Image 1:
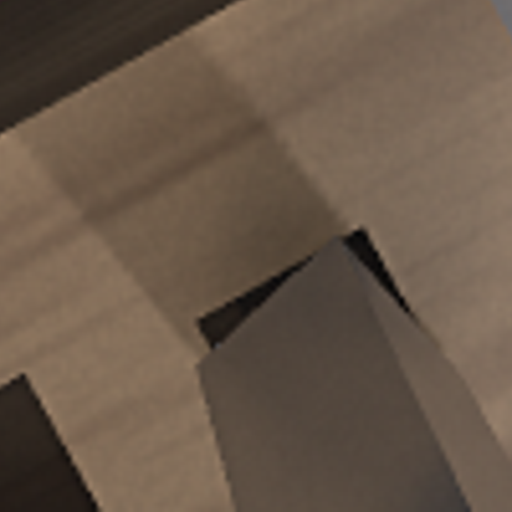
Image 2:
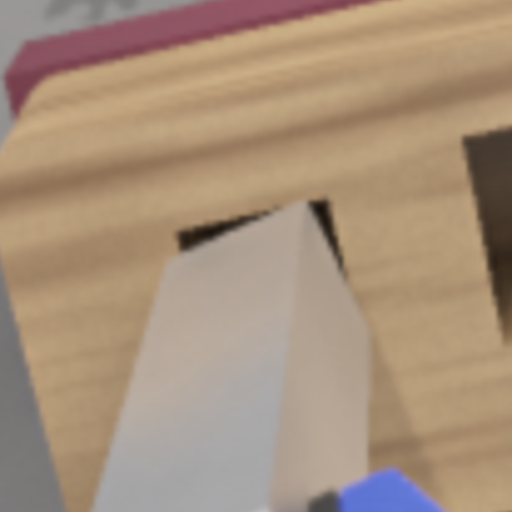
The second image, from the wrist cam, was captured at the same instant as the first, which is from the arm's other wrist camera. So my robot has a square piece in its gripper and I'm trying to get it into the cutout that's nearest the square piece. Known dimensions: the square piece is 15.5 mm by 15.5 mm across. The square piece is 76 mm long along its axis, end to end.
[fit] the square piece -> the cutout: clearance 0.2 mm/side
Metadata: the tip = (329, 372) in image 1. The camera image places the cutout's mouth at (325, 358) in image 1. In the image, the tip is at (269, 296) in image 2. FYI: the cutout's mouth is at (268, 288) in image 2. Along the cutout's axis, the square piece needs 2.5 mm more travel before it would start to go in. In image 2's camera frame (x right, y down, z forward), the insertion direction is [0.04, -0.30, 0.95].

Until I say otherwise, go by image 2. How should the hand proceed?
Twist the square piece 13 deg clockwise, as seen from its back end. Then guide it straight in.
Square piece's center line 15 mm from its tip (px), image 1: (365, 459)
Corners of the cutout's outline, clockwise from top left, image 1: (194, 321), (363, 226), (457, 395), (288, 490)
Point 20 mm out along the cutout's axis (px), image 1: (367, 485)
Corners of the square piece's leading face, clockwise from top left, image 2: (166, 260), (305, 198), (370, 333), (233, 392)
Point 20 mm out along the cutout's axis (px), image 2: (265, 349)
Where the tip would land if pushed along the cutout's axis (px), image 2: (269, 289)
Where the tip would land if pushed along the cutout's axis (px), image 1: (325, 357)
